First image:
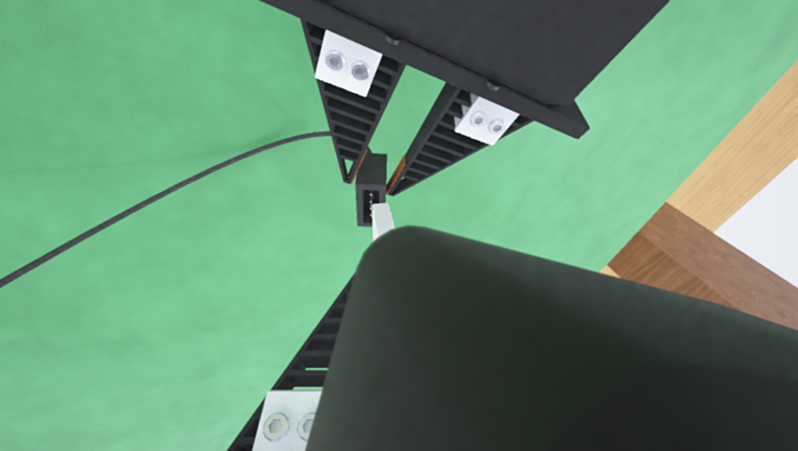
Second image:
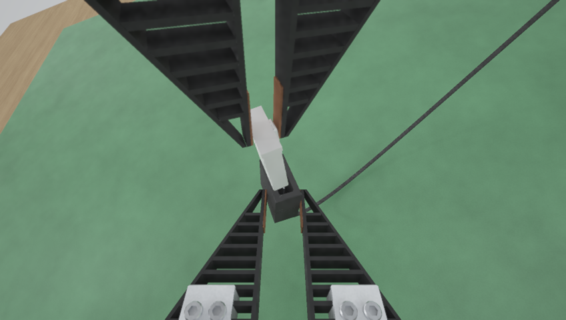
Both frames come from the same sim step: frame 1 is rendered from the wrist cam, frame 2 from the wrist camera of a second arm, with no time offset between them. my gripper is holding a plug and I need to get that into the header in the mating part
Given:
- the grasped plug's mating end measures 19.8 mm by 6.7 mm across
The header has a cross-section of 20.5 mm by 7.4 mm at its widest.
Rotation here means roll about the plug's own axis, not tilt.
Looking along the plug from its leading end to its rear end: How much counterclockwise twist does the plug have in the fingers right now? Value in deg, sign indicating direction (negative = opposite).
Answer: 0
